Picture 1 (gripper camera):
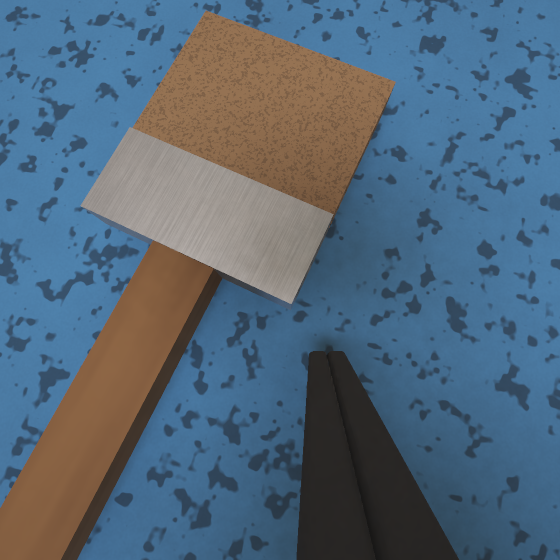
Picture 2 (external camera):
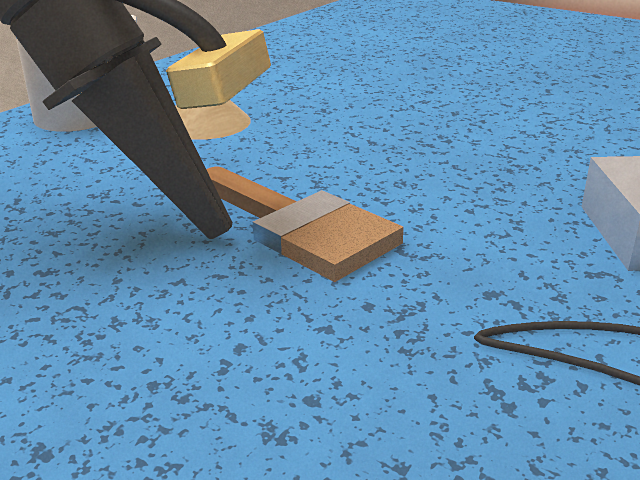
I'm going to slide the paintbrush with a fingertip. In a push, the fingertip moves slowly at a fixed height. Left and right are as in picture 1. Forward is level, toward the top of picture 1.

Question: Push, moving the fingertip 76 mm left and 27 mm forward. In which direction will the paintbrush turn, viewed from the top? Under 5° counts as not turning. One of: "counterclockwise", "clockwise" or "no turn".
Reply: clockwise
